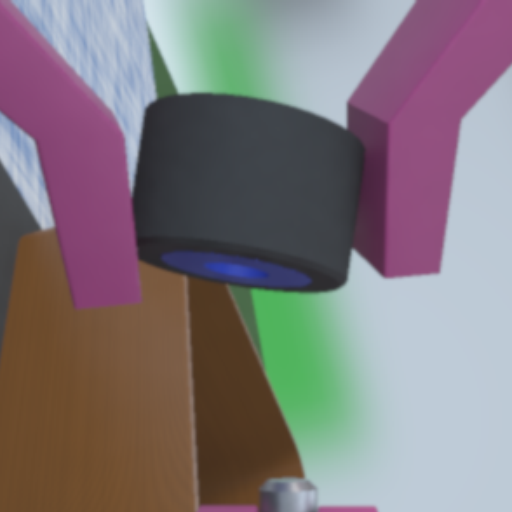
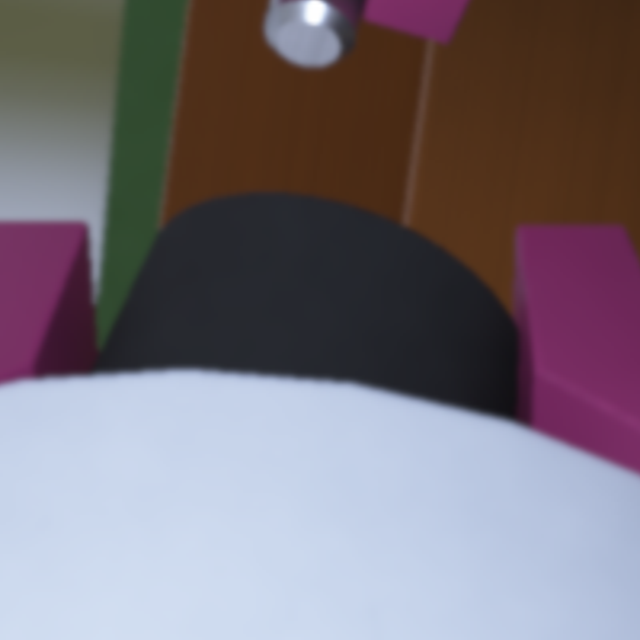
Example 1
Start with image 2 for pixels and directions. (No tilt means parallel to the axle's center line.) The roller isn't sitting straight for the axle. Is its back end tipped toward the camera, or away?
Away
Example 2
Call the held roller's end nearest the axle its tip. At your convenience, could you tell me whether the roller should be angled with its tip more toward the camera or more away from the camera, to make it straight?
Away
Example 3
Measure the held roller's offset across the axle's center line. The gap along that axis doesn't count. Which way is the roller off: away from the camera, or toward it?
toward
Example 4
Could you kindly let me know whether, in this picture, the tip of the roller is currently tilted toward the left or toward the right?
The tip is tilted toward the right.
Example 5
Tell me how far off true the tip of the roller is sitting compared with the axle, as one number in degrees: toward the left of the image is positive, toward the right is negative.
-8°
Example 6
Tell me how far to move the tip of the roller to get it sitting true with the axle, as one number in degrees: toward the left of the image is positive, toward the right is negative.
8°
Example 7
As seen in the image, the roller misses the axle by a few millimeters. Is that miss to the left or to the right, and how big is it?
To the right, 7.9 mm
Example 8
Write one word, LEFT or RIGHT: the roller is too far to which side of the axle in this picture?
RIGHT
